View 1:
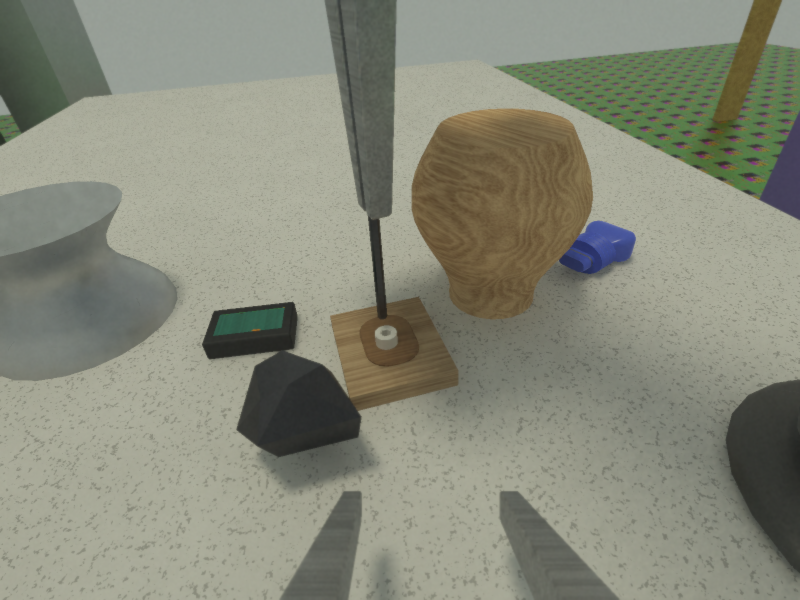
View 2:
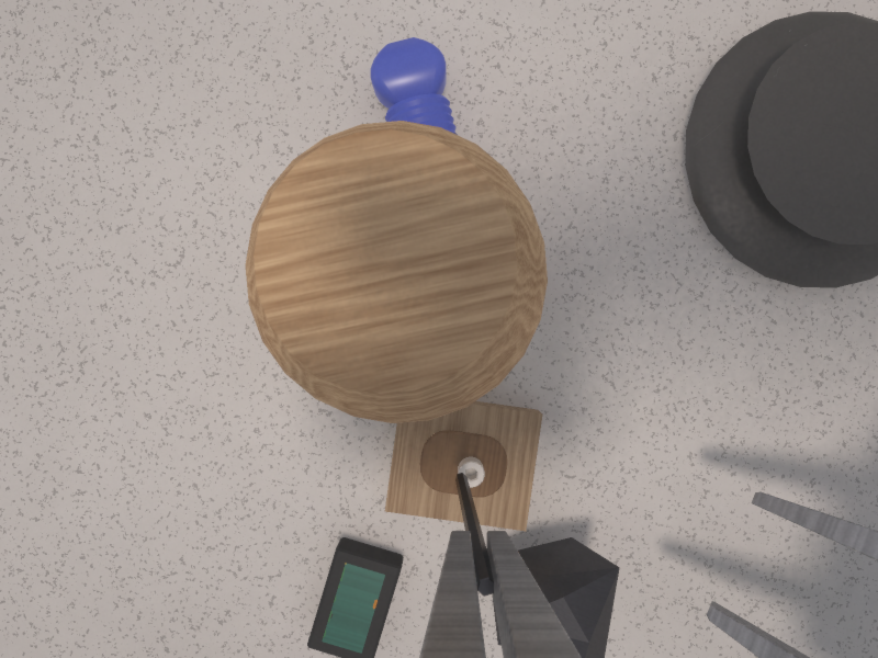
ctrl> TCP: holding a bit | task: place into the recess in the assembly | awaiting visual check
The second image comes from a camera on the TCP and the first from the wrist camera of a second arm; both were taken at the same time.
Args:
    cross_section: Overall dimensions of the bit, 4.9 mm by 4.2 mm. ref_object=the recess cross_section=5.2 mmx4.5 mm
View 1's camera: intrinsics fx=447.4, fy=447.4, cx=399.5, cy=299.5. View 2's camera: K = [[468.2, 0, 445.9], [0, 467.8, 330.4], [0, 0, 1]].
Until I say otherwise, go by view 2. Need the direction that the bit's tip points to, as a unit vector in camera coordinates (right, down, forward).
[-0.05, -0.02, 1.00]

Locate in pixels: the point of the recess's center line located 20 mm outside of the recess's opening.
(474, 491)

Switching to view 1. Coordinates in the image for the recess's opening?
(385, 332)

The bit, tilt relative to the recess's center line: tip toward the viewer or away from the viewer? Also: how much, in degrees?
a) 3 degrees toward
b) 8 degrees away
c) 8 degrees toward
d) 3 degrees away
d

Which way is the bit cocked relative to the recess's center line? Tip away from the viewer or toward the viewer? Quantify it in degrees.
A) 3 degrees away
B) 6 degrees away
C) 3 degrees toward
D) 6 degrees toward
A

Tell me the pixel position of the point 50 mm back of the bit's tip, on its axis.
(374, 229)

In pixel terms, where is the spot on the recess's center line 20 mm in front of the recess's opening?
(382, 300)

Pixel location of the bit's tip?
(382, 317)

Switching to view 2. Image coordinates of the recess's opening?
(471, 474)

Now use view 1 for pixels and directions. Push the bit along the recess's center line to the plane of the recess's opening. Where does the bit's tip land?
(383, 326)

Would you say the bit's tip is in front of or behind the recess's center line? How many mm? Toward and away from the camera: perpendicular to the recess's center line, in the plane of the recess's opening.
behind, 4.5 mm

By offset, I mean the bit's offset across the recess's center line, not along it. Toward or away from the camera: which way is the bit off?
Away from the camera

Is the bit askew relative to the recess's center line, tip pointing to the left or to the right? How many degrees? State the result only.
left, 1 degree

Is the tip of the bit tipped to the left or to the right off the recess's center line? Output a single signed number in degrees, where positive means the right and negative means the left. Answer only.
-1

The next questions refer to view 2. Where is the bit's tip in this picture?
(461, 477)

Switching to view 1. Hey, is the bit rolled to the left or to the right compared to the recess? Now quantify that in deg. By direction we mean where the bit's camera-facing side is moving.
left, 6 degrees

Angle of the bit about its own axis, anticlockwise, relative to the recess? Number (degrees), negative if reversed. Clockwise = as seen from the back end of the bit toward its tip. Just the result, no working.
-6

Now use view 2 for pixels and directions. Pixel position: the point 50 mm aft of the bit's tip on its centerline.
(474, 533)

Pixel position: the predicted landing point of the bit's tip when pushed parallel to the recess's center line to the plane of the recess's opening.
(460, 473)
